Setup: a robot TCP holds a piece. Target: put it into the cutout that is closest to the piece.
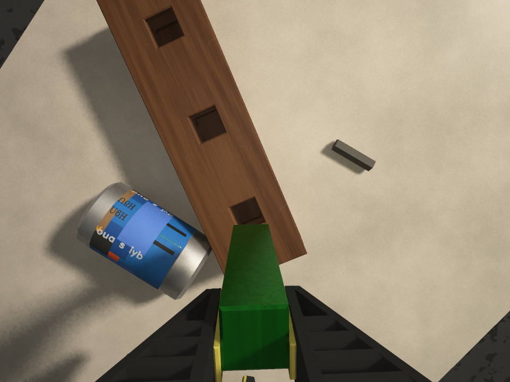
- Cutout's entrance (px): x=246, y=215
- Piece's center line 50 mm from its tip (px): x=253, y=299
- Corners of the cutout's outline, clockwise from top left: x=228, y=208, x=254, y=197, x=264, y=222, x=239, y=232
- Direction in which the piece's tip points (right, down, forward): [-0.02, -0.13, 0.99]
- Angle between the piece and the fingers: 8°
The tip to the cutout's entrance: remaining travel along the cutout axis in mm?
Can't tell exactly from nearly end-on: roughly 29 to 47 mm. A side view would help.
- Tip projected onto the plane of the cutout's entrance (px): x=254, y=217
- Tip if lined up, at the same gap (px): x=241, y=237
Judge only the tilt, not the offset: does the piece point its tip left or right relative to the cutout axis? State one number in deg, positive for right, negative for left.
-3
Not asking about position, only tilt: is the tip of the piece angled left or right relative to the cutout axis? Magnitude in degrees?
Left, 3°
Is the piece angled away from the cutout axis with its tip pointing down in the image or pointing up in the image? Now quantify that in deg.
Down, 1°
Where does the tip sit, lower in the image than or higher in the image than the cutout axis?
Lower
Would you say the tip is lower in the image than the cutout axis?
Yes
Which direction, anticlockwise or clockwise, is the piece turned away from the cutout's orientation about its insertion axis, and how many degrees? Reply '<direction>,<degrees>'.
clockwise,22
